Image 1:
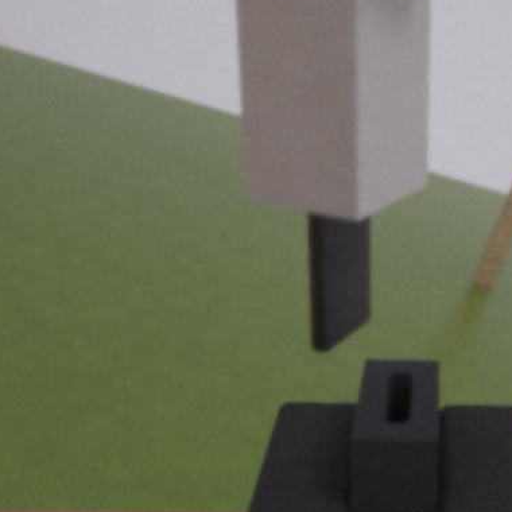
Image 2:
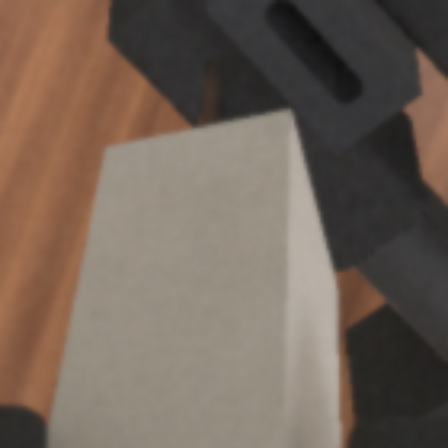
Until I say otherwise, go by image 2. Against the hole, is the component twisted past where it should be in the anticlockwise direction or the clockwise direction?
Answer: clockwise

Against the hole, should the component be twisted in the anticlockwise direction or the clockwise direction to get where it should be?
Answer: anticlockwise

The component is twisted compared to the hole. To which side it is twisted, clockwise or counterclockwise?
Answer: Clockwise

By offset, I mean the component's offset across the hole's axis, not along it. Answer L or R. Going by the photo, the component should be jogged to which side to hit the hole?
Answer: R

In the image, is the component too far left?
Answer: Yes

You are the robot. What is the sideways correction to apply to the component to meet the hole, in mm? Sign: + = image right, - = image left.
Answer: +6.1 mm

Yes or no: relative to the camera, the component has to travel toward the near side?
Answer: Yes

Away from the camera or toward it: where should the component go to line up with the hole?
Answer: Toward it
